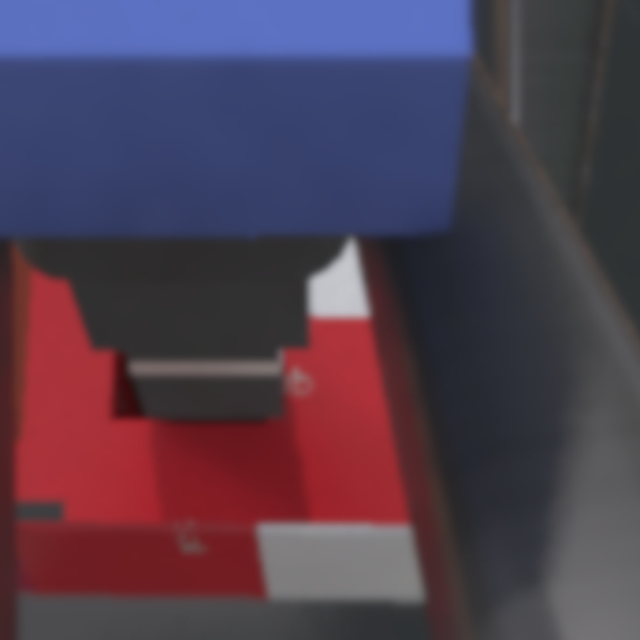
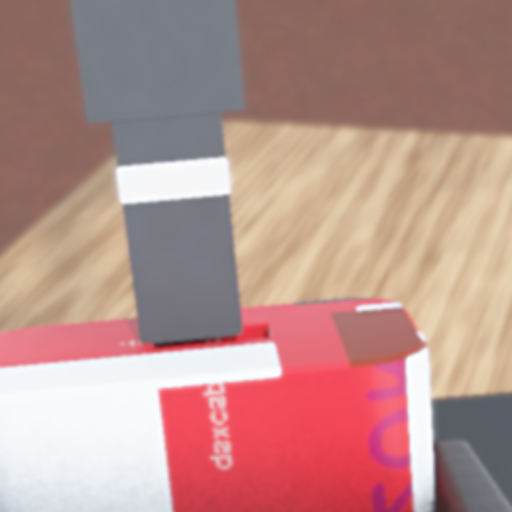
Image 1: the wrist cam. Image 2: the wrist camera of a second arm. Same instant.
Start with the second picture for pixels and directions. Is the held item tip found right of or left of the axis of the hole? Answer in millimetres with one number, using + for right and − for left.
-1.5

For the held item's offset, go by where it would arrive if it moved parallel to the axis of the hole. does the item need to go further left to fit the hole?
no

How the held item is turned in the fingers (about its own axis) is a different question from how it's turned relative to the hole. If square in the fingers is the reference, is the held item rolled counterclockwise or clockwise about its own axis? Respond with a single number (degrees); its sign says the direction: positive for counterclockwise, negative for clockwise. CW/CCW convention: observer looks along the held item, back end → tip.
-8

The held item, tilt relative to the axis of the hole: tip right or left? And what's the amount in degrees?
0 degrees

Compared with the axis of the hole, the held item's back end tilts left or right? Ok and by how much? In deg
0 degrees

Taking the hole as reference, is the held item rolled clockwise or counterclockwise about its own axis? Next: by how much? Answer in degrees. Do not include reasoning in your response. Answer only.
Counterclockwise, 1 degree
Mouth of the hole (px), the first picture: x=191, y=382
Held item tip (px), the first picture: x=216, y=389
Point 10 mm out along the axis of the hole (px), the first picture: x=180, y=336
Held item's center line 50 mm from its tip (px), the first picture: x=156, y=82
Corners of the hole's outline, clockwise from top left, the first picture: x=115, y=342, x=269, y=345, x=267, y=421, x=112, y=419
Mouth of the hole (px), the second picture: x=211, y=335
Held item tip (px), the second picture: x=191, y=333
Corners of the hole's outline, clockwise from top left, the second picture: x=154, y=333, x=267, y=322, x=270, y=337, x=153, y=348
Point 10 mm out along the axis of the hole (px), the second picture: x=196, y=202
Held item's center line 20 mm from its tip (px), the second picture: x=159, y=57
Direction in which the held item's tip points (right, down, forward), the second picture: [0.07, 0.91, 0.41]
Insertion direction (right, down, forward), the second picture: [0.07, 0.91, 0.41]
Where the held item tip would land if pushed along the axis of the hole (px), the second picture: x=191, y=335
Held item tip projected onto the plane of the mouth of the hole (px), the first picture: x=216, y=390

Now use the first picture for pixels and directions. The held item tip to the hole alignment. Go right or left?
Left

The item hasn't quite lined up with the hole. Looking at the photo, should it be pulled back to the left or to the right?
It should be pulled back to the left.
